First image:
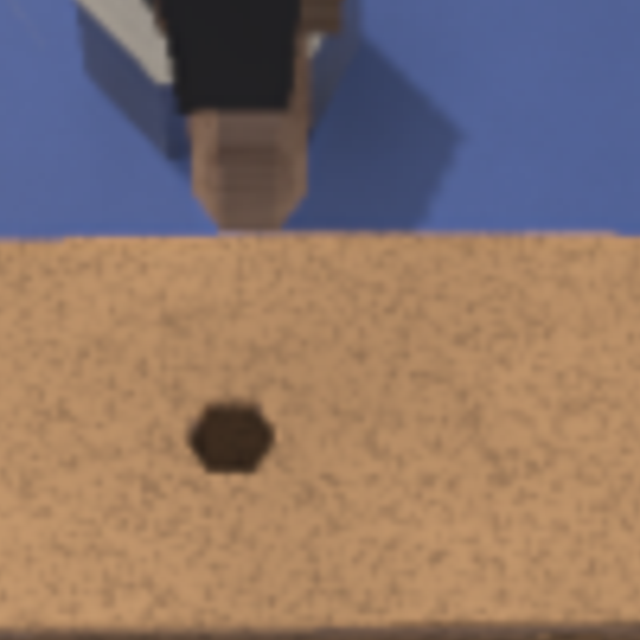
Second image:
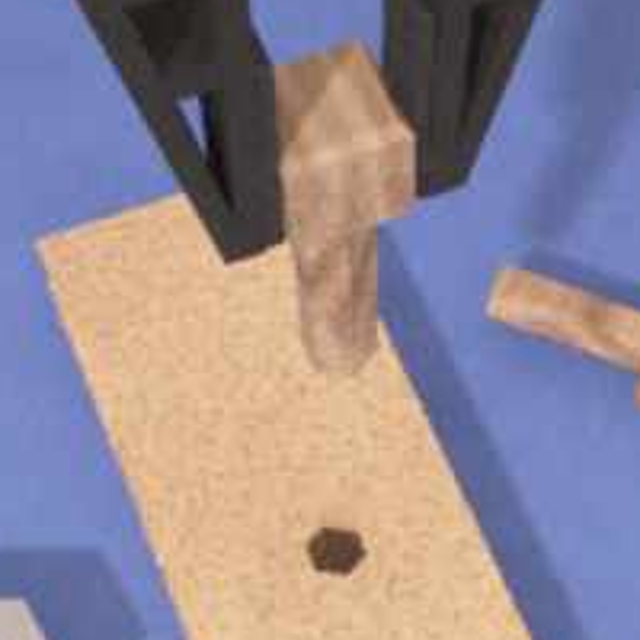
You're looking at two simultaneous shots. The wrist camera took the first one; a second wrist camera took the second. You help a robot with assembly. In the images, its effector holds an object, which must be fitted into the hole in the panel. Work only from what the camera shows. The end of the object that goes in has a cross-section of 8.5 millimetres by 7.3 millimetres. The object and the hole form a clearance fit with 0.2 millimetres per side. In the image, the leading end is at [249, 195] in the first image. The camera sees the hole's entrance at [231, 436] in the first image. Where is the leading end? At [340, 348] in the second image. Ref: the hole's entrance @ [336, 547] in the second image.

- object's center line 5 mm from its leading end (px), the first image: [249, 154]
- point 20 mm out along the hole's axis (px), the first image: [222, 321]
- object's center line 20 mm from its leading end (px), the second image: [332, 224]
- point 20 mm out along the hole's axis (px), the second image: [336, 471]
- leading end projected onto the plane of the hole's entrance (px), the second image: [339, 526]
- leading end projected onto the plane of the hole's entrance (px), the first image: [262, 451]
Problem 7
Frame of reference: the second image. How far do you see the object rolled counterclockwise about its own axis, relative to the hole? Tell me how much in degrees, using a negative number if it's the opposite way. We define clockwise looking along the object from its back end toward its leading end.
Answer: 0.0
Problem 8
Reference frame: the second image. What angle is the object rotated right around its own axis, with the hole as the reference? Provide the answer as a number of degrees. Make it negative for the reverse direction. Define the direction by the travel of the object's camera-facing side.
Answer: 0.0
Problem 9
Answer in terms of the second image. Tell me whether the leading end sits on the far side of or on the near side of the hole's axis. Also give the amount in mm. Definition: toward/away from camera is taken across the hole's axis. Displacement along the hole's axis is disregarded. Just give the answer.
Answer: 3.2 mm to the far side
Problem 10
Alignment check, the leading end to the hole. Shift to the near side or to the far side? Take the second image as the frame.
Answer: near side
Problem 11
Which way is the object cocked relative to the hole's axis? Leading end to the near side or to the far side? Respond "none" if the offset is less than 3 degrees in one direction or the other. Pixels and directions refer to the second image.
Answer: none
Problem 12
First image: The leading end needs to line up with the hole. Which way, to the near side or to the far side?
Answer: far side
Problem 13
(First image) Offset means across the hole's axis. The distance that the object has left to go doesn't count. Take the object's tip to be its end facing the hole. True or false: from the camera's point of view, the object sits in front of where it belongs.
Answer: True
